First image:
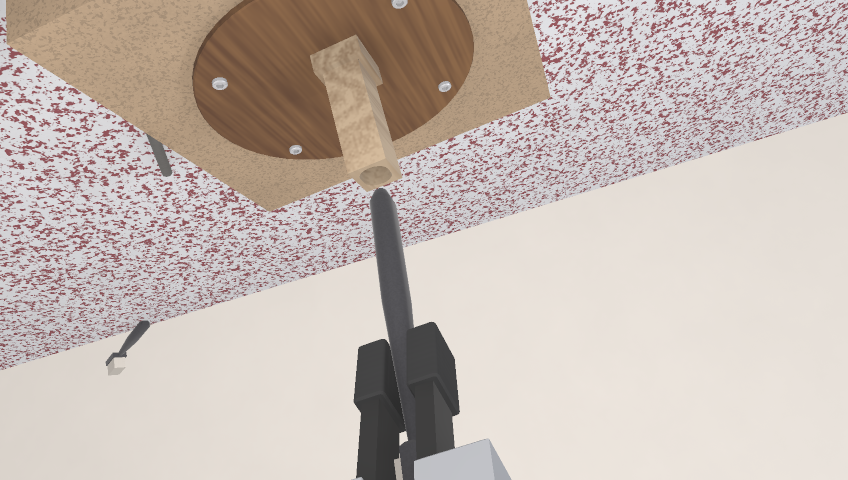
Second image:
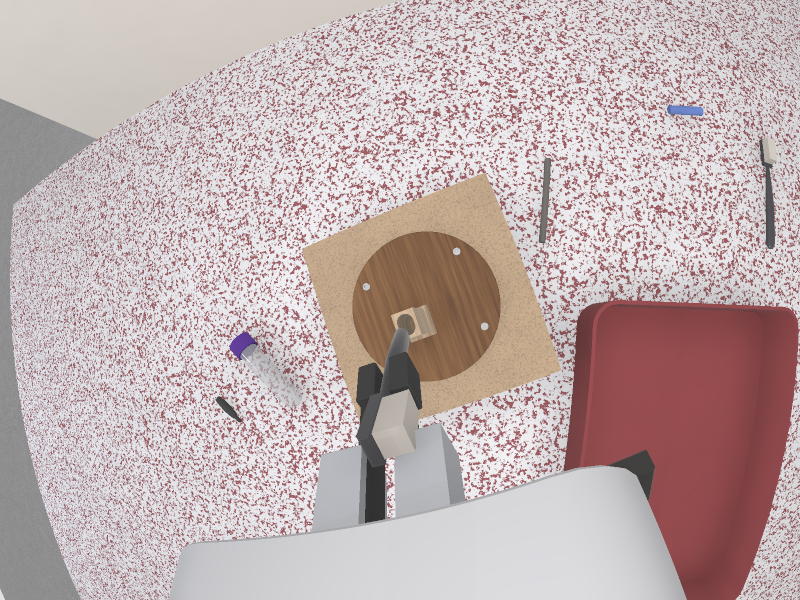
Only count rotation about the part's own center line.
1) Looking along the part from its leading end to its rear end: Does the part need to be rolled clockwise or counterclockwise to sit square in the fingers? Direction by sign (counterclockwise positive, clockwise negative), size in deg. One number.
0
